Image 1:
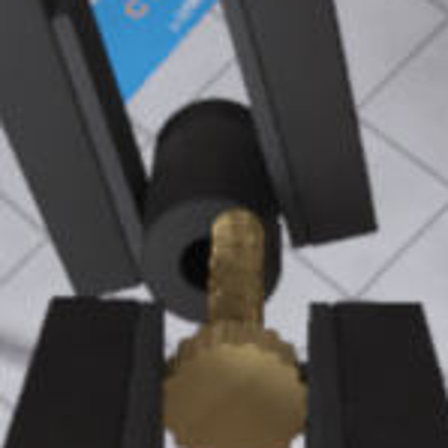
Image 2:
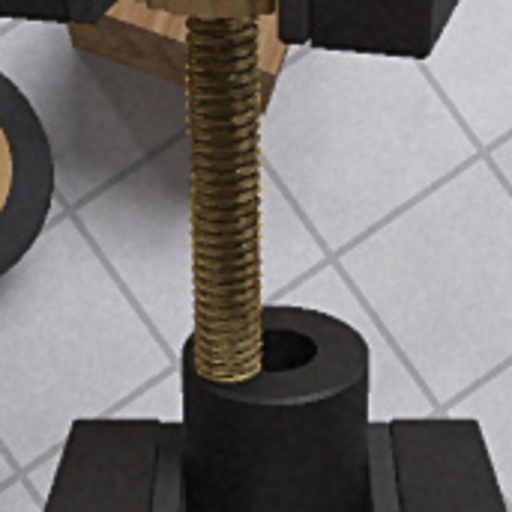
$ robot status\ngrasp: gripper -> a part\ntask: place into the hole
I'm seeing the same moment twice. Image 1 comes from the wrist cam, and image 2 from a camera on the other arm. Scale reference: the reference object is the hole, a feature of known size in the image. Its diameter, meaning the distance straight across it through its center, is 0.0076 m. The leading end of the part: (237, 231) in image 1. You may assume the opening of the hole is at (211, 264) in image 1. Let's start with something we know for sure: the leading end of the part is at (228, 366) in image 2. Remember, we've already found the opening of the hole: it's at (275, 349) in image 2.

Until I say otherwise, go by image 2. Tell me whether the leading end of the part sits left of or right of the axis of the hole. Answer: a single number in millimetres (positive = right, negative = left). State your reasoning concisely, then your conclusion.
Tip at (228, 366), hole at (275, 349)
Gap along the axis ≈ 0.4 mm
Pushed straight in, it lands at (228, 370)
Its miss has a component of 47.4 px left
Scale that way ≈ 11.31 px/mm
Offset = 47.4 / 11.31 = 4.2 mm
So: -4.2
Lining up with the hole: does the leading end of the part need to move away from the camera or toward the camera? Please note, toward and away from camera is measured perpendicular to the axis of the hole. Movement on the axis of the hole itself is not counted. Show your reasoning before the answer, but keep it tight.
Image 2: tip at (228, 366), hole at (275, 349)
Image 1: tip at (237, 231), hole at (211, 264)
Let g be the gap along the axis, d the offset away from image 2's camera, and s the offset to the right in image 2
s ≈ -4.2 mm
In image 2 it looks -1.5 mm out along the axis: 0.86 g + 0.52 d + 0.01 s = -1.5
In image 1 it looks -4.0 mm out along the axis: 0.45 g + 0.85 d + 0.28 s = -4.0
Solving: g = 0.5 mm, d = -3.6 mm
So: Away
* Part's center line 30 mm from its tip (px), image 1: (235, 359)
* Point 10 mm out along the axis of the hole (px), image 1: (209, 304)
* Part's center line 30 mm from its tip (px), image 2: (222, 44)
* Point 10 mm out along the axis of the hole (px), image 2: (275, 251)
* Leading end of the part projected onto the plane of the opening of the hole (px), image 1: (237, 230)
